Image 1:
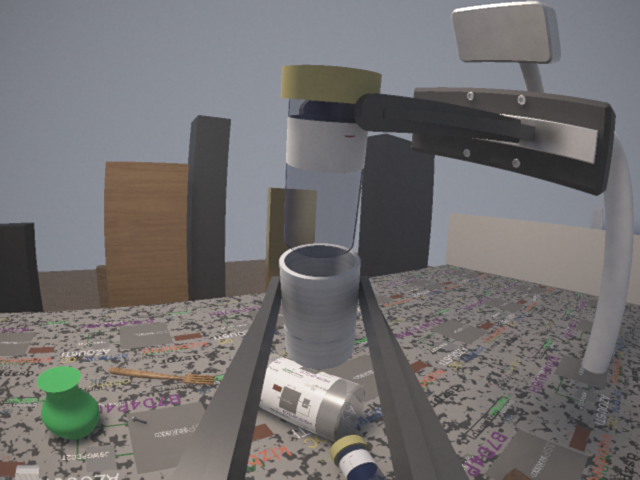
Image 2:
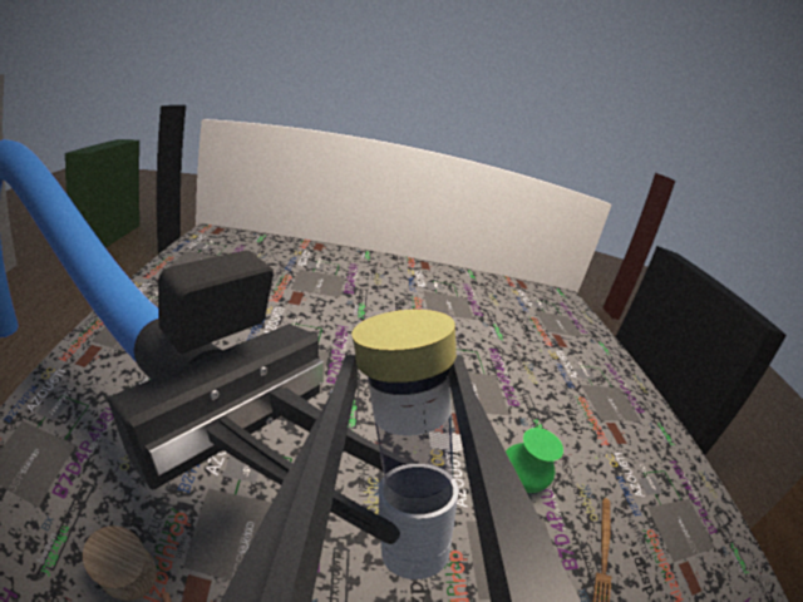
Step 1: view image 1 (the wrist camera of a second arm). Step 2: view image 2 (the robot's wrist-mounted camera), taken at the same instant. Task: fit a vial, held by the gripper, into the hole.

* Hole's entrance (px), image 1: (320, 259)
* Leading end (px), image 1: (318, 241)
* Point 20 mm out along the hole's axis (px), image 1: (320, 210)
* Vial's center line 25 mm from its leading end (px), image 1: (323, 178)
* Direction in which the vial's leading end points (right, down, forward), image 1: [-0.07, 0.89, 0.46]
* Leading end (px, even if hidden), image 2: (419, 475)
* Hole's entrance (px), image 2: (418, 489)
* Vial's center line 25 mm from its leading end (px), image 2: (413, 424)
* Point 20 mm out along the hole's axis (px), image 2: (420, 451)
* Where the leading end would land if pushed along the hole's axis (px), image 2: (418, 488)
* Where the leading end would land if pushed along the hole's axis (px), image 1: (318, 259)
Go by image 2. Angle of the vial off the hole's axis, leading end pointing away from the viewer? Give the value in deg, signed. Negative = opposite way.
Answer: 1.3
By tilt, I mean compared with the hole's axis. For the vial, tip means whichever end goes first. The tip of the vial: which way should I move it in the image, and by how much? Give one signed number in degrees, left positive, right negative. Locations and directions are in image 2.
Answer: 6.1°
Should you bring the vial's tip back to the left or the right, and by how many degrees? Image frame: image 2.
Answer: The left, 6.1°
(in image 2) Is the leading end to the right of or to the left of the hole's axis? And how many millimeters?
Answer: 0.1 mm right
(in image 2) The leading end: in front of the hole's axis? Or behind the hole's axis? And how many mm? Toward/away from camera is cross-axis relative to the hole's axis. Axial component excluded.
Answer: 0.4 mm behind
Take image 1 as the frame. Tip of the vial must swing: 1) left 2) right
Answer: 2
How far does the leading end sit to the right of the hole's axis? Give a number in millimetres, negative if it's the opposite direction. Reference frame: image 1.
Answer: -0.4
